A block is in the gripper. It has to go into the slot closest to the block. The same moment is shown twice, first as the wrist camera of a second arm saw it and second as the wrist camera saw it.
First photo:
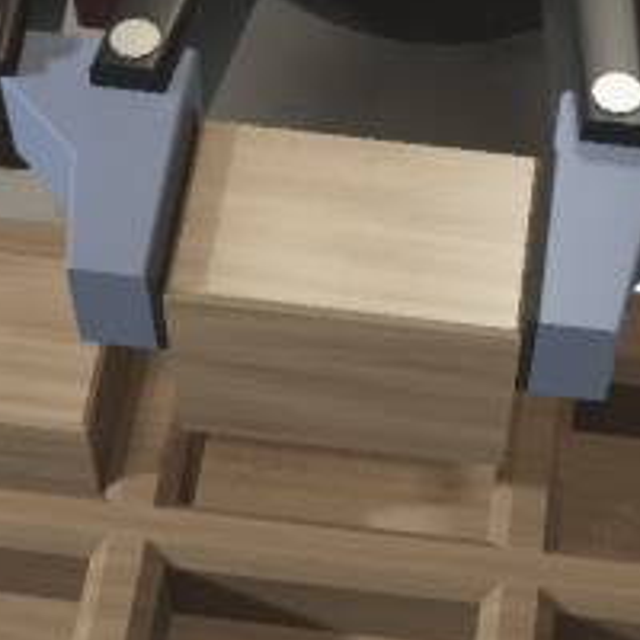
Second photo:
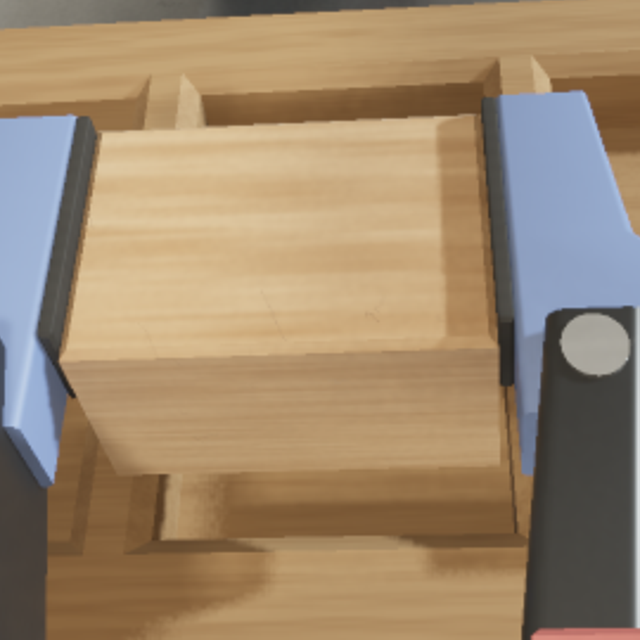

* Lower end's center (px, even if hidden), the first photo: (355, 365)

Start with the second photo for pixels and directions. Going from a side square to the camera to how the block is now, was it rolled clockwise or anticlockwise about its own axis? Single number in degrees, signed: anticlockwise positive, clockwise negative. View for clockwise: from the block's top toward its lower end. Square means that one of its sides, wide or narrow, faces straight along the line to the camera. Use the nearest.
-13
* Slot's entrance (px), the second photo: (332, 410)

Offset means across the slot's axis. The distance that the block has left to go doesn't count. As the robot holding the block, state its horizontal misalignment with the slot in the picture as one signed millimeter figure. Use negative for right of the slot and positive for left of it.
+1.0 mm

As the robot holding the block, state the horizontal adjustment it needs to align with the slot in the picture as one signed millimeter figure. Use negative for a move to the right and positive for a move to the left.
-1.0 mm
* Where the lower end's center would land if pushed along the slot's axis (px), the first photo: (354, 425)
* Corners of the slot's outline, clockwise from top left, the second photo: (172, 312), (500, 301), (518, 524), (147, 531)
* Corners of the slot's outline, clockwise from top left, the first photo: (208, 324), (508, 359), (489, 530), (174, 493)
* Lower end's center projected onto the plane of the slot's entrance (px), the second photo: (322, 411)
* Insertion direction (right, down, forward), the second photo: [0.10, 0.68, 0.73]
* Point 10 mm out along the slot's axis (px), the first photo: (345, 368)

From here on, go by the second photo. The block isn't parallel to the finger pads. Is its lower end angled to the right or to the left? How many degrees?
0°
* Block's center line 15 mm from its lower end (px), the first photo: (356, 268)
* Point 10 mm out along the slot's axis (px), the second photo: (322, 360)
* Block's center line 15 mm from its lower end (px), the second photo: (290, 270)
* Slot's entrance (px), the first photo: (345, 425)
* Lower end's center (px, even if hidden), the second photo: (310, 358)
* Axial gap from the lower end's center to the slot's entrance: 10.6 mm
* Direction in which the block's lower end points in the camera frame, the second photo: [0.10, 0.68, 0.73]
